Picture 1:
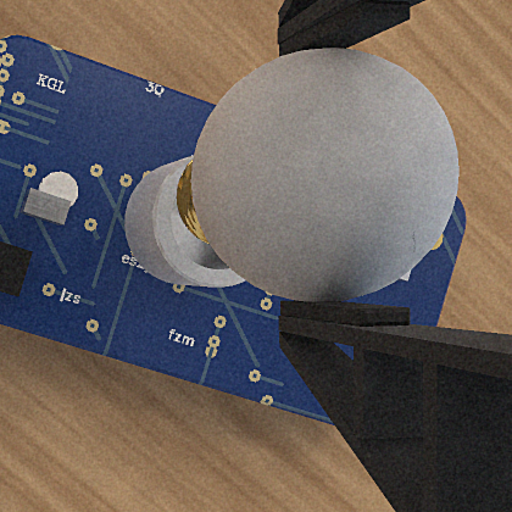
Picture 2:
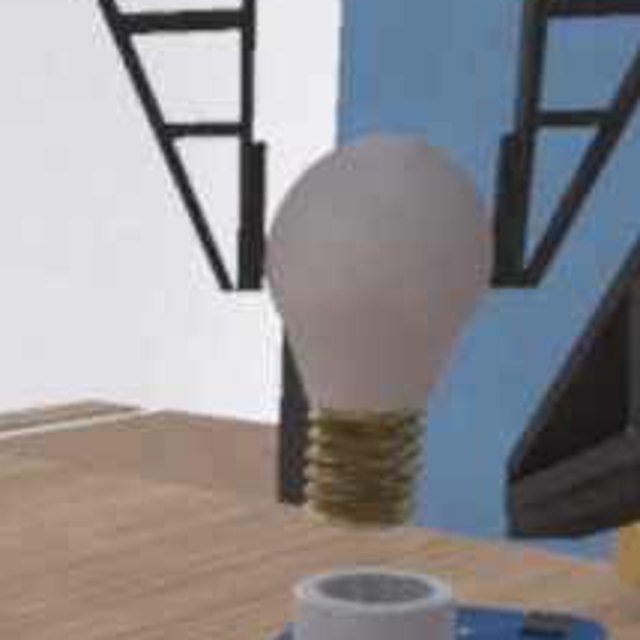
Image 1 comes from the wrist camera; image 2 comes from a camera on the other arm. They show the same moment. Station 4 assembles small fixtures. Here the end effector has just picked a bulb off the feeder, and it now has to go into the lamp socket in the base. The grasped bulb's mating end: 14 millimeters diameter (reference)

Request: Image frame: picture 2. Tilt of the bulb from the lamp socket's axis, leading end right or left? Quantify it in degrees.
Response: Left, 1°

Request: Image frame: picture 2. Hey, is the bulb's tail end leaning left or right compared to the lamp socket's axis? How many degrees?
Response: Right, 1°

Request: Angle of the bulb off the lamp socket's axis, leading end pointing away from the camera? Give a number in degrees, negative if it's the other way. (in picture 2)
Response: +5

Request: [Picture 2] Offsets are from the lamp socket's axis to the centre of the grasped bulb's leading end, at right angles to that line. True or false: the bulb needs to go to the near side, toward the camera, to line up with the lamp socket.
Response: False

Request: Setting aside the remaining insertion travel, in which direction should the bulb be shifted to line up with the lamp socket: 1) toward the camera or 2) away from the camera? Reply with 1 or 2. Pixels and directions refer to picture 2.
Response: 2
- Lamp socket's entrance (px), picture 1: [219, 218]
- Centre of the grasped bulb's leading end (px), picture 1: [224, 197]
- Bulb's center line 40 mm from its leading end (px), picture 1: [369, 166]
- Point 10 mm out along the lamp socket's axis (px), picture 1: [248, 215]
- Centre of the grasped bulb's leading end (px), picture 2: [360, 514]
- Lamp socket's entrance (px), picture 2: [375, 588]
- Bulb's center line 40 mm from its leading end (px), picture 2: [383, 156]
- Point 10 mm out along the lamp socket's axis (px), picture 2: [379, 509]
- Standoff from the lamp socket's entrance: 10.1 mm
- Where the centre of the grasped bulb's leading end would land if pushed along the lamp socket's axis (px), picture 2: [356, 595]
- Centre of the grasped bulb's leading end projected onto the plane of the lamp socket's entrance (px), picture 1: [197, 202]

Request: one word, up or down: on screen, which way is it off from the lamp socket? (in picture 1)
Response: up

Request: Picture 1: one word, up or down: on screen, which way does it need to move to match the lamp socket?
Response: down
